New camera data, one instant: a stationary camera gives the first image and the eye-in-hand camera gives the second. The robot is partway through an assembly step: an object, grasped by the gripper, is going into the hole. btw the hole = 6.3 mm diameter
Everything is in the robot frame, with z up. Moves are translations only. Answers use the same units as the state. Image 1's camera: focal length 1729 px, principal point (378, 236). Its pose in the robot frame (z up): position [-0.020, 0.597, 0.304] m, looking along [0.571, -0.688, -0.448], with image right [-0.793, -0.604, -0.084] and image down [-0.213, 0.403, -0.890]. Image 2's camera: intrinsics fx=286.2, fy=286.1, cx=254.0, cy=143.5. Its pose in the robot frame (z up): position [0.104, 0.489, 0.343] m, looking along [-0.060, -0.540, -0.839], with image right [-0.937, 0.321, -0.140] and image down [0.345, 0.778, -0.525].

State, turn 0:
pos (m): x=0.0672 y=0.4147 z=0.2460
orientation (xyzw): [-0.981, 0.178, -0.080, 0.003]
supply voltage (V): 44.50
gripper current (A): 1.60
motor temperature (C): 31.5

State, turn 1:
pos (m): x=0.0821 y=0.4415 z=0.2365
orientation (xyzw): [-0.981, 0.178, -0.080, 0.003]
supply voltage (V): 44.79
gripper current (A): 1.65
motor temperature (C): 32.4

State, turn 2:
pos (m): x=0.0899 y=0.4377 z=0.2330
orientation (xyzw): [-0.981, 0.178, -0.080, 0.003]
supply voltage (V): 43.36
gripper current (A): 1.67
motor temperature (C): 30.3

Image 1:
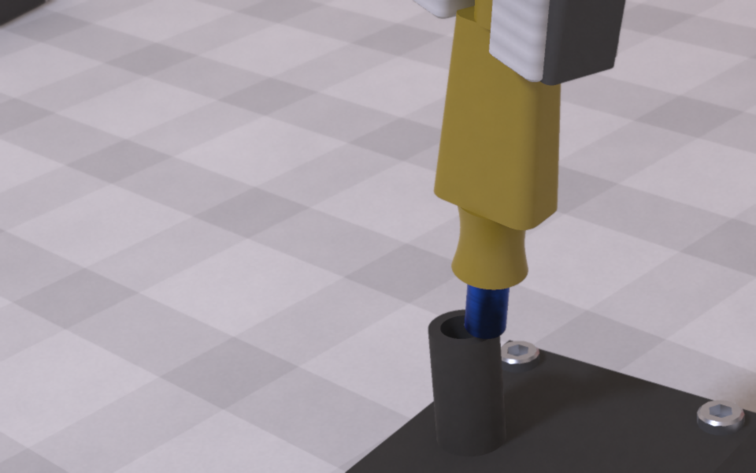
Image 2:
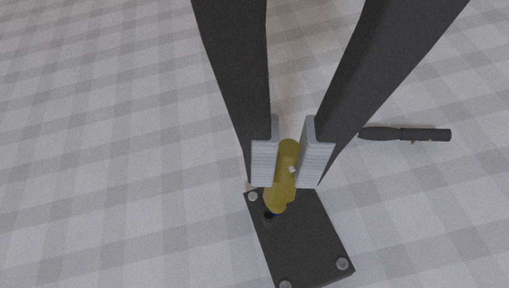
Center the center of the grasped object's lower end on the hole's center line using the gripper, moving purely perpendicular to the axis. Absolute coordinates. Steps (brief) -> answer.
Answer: Now at x=0.0899 y=0.4377 z=0.2330
Move by x=0.0038 y=-0.0004 z=0.0000
x: 0.0899 + 0.0038 = 0.0937
y: 0.4377 - 0.0004 = 0.4373
z: 0.2330 + 0.0000 = 0.2330
Final answer: x=0.0937 y=0.4373 z=0.2330
